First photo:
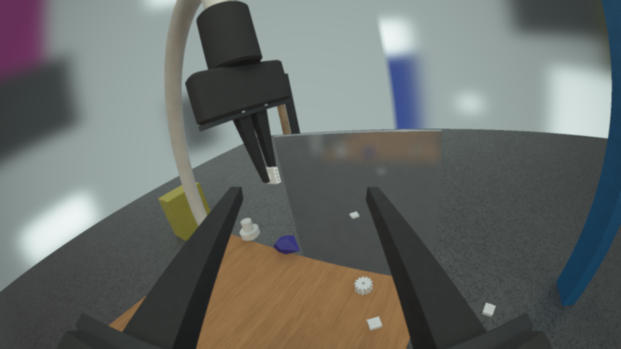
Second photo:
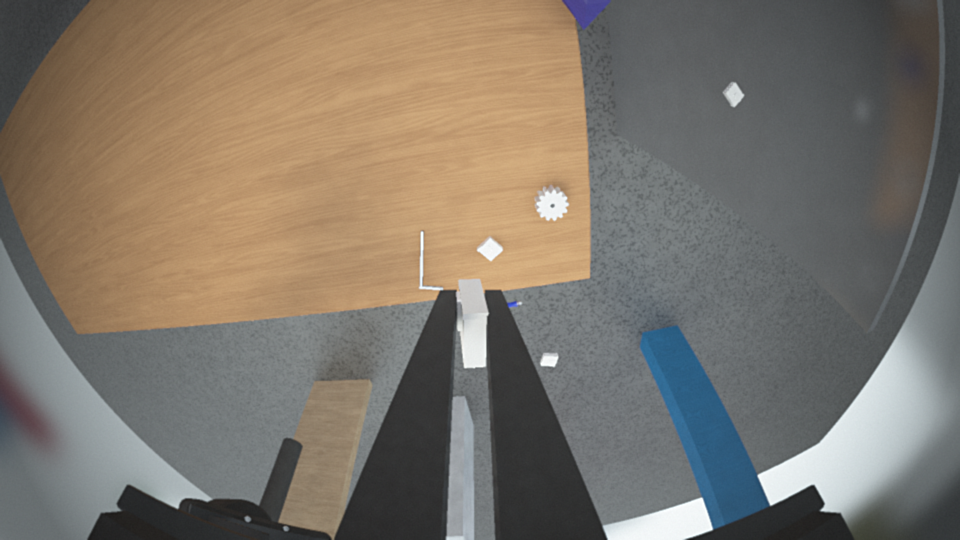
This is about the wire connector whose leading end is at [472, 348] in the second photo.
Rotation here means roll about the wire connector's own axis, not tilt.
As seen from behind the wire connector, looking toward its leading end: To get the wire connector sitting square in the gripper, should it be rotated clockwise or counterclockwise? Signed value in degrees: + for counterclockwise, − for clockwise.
-5.1

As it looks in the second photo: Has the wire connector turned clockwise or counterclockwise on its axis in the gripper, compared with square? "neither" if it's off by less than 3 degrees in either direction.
Counterclockwise
